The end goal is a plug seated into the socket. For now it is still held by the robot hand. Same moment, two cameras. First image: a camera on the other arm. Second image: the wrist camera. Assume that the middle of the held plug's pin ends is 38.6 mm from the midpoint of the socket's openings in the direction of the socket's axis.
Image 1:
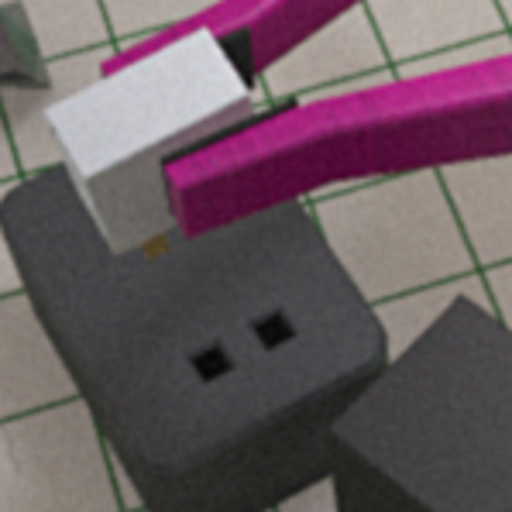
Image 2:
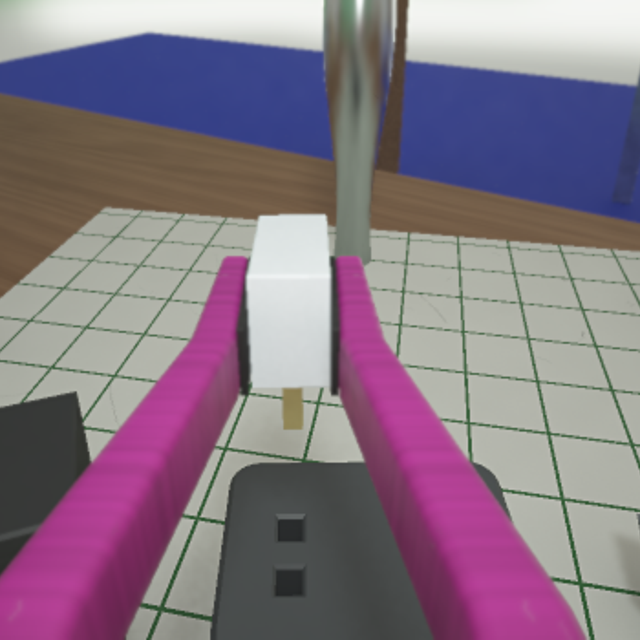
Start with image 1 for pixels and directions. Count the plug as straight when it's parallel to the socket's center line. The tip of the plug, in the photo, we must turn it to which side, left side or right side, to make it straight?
left

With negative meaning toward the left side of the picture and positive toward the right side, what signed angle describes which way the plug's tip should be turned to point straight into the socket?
-3°

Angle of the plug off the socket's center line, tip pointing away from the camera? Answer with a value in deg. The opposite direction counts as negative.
1

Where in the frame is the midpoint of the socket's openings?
(242, 345)

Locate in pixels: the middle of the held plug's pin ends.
(190, 227)

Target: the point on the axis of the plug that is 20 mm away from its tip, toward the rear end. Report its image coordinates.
(164, 156)

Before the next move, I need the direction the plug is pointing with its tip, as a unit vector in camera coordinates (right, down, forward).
[0.07, 0.45, 0.89]

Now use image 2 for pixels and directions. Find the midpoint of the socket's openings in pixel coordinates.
(289, 552)

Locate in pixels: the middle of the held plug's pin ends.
(294, 401)

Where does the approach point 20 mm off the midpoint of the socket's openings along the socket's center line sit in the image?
(288, 485)

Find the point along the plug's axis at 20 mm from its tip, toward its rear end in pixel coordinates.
(292, 311)

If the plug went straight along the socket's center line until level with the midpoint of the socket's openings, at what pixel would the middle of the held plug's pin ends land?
(296, 537)

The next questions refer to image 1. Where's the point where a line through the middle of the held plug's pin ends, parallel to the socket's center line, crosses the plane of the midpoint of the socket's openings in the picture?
(219, 349)
